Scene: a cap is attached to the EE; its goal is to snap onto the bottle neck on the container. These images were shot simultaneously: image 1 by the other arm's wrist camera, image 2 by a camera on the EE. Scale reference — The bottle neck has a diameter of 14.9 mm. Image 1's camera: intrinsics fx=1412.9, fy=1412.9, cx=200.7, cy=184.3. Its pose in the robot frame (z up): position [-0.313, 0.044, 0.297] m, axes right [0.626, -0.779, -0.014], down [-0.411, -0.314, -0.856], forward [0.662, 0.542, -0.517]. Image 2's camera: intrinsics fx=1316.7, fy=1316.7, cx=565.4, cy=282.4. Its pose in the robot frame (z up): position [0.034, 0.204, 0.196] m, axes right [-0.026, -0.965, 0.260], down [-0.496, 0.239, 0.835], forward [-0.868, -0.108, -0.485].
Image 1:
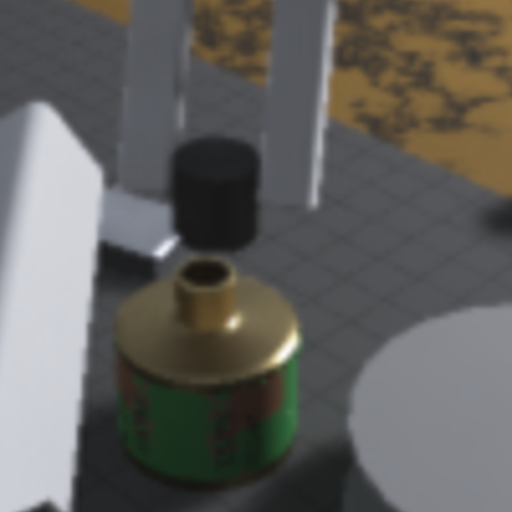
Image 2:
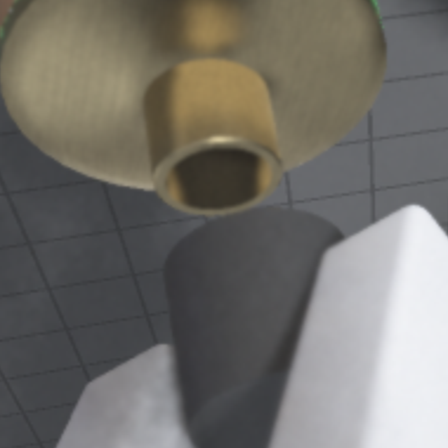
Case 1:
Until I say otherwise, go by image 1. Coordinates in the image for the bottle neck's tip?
(205, 273)

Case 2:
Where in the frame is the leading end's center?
(215, 231)

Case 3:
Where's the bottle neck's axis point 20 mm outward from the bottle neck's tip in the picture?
(204, 203)

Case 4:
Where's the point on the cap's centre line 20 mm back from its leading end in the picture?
(216, 158)

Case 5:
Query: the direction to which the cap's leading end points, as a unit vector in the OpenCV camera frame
[-0.01, 0.85, 0.52]

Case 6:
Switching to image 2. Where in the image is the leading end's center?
(256, 261)

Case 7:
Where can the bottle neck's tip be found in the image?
(219, 179)

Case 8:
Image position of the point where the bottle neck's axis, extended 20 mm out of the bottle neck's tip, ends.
(243, 324)

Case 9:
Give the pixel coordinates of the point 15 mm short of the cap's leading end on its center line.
(279, 375)

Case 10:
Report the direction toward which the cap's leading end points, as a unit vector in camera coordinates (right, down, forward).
[-0.28, -0.82, 0.49]

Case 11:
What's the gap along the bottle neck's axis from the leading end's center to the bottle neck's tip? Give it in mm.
12.8 mm

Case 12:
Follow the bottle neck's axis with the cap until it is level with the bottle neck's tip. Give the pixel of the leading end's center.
(240, 170)

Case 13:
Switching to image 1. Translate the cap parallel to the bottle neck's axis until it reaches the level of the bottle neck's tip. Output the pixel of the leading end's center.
(215, 275)

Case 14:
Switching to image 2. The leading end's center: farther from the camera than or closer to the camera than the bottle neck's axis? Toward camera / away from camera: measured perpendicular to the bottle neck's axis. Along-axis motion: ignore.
closer

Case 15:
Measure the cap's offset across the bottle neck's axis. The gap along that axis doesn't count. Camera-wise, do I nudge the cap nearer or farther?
farther

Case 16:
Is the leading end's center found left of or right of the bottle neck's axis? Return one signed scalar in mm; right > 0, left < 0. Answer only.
2.6

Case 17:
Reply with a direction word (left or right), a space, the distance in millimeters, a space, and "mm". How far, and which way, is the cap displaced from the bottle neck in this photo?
right 2.6 mm

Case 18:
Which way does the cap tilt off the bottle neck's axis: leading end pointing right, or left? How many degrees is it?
left, 1°

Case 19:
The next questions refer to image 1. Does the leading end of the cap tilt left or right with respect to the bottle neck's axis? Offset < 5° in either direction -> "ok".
ok
